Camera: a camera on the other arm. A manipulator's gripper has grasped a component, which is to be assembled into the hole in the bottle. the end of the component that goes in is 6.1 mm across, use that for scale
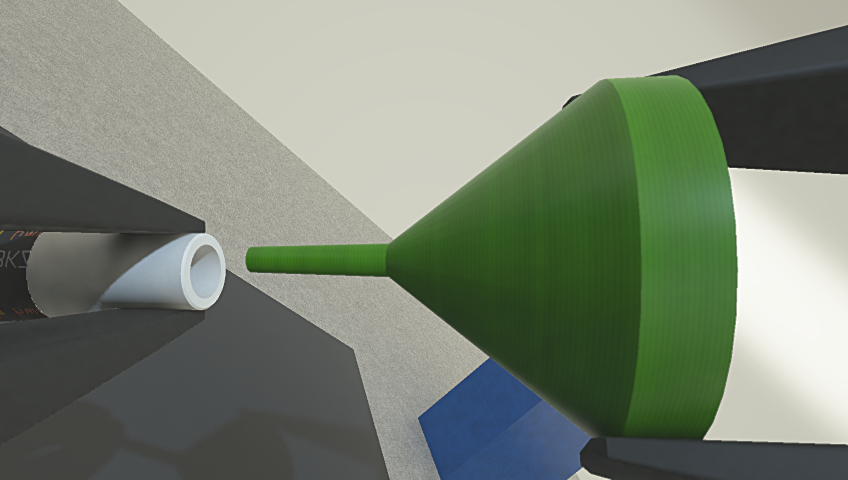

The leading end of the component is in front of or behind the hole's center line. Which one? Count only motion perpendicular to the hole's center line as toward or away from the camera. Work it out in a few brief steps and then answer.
Tip at (251, 259), hole at (206, 271)
Gap along the axis ≈ 11.7 mm
Pushed straight in, it lands at (194, 259)
Its miss has a component of 12.4 px toward the viewer
Scale that way ≈ 3.0 px/mm
Offset = 12.4 / 3.0 = 4.1 mm
So: In front
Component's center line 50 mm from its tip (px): (523, 260)
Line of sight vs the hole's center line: 58°
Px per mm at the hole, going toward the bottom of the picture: 5.1
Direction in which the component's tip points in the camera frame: [-0.99, 0.00, 0.15]
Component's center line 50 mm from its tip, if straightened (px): (523, 260)
